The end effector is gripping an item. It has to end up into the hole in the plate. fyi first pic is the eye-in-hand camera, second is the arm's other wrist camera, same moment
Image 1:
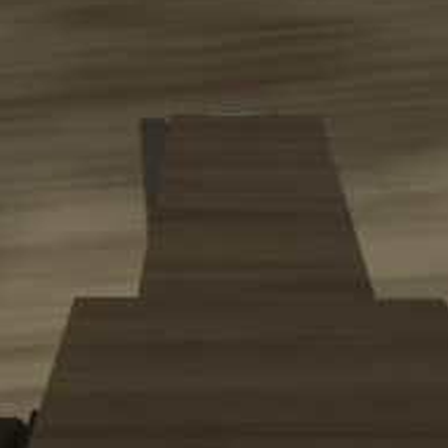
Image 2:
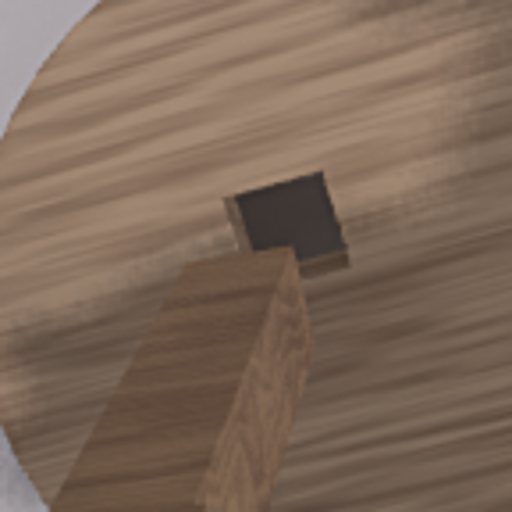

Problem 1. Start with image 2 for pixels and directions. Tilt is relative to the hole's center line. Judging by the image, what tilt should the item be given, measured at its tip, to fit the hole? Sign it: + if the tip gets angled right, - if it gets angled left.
-3°

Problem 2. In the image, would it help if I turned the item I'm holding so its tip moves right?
No

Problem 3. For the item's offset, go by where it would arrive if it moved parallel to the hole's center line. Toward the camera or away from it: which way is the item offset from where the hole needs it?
Away

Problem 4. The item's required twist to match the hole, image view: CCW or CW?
CCW

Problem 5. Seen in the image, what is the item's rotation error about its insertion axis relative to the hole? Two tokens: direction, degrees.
clockwise 5

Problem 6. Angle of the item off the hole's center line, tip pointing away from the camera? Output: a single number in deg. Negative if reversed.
-1
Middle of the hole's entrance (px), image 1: (213, 183)
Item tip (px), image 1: (245, 189)
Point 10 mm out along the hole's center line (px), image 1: (207, 207)
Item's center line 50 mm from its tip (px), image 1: (253, 377)
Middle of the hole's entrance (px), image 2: (287, 233)
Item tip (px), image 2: (251, 305)
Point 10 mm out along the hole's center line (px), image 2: (280, 259)
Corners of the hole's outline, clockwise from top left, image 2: (222, 199), (321, 171), (351, 266), (253, 293)
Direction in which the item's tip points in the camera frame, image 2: [0.03, -0.24, 0.97]
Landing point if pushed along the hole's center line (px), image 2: (264, 260)
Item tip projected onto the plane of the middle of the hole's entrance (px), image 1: (251, 153)

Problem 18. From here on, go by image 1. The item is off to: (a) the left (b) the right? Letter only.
b
